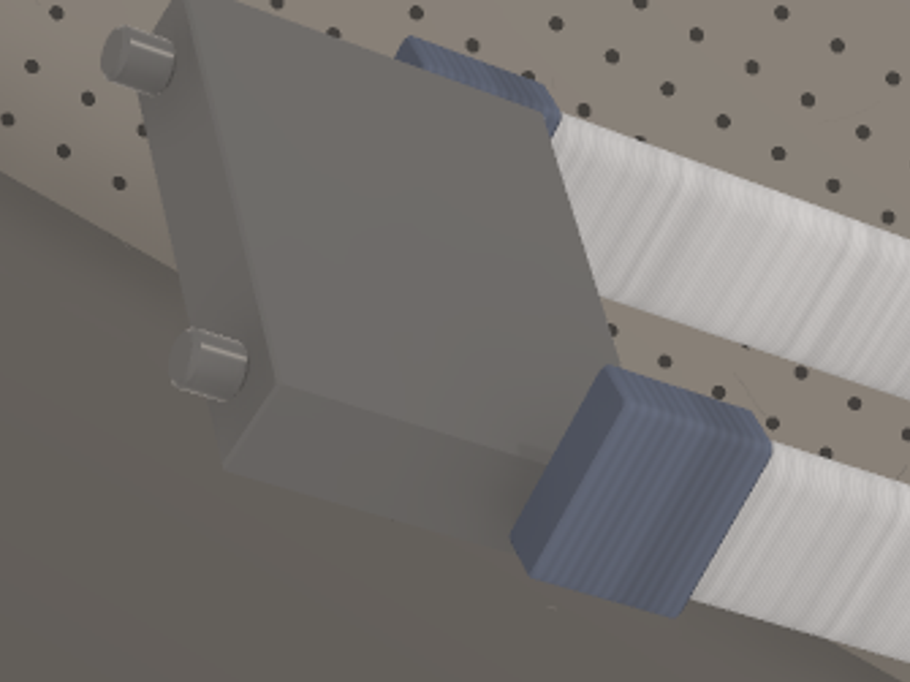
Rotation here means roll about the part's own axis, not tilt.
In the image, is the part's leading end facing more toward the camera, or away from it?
Toward
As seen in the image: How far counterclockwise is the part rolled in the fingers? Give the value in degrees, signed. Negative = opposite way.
-12
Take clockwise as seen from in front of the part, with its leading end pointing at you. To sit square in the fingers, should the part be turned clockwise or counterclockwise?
Counterclockwise
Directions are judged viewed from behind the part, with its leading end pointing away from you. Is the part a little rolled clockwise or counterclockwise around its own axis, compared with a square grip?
Counterclockwise
